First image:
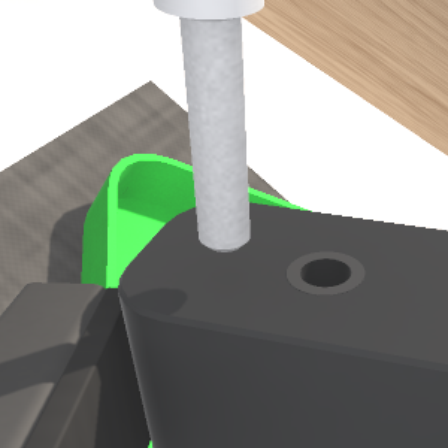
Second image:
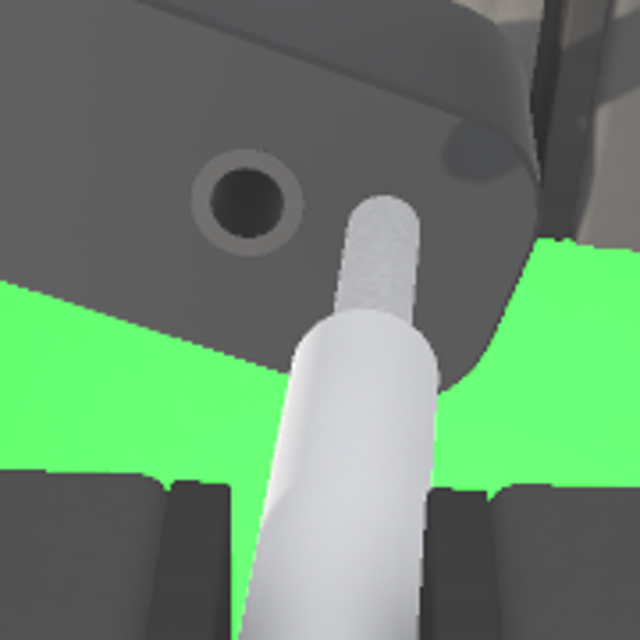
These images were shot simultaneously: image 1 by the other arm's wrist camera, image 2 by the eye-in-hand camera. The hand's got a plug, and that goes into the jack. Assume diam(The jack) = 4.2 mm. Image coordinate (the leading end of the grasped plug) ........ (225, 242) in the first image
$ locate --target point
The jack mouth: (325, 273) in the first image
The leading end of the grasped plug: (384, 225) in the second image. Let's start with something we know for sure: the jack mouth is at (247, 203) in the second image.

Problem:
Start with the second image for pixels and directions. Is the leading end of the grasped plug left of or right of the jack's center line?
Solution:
right
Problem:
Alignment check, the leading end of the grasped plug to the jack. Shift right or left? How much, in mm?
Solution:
8 mm left
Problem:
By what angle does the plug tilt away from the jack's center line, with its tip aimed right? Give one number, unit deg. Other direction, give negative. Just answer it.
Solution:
2
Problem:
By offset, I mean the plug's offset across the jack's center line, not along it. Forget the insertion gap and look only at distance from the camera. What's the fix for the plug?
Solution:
Move it away from the camera.
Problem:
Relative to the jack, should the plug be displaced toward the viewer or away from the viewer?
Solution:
Away from the viewer
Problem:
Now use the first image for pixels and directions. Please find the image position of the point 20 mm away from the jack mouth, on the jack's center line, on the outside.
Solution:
(319, 19)
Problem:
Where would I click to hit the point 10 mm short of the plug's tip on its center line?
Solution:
(217, 120)
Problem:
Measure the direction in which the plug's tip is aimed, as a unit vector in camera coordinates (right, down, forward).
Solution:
[-0.05, 0.77, 0.63]
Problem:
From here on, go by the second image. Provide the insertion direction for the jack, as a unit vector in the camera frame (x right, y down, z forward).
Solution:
[0.04, -0.58, 0.82]
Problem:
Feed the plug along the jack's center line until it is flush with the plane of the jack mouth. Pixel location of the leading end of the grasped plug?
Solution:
(385, 202)
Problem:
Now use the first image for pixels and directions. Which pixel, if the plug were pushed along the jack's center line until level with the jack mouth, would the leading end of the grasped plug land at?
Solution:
(229, 277)
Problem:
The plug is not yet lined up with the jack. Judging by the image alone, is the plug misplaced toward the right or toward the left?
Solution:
Toward the left
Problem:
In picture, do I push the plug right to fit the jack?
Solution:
Yes
